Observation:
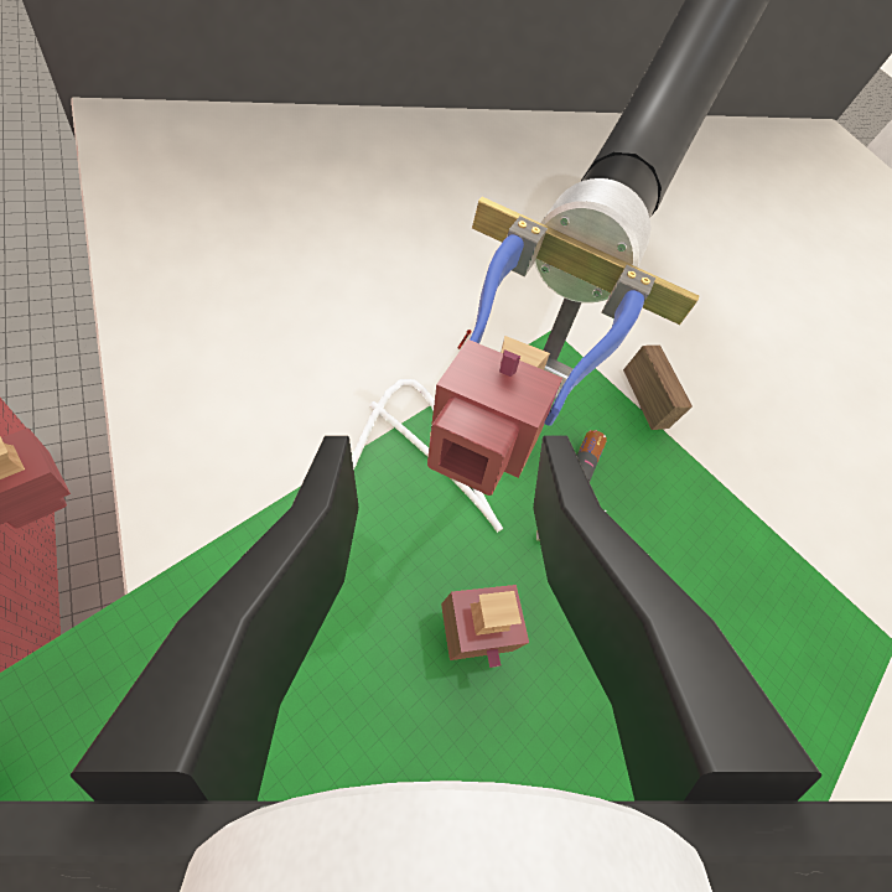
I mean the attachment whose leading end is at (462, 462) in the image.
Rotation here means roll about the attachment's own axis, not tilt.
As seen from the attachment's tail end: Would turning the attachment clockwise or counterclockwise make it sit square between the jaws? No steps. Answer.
counterclockwise
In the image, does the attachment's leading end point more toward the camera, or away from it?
toward
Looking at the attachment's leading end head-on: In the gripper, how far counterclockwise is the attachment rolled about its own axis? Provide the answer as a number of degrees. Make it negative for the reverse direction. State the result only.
+5
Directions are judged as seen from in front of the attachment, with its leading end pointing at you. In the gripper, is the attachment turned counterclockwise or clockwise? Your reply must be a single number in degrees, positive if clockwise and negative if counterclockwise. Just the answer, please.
-5
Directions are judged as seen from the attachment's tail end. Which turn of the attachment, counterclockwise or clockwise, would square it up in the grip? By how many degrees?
counterclockwise, 5 deg
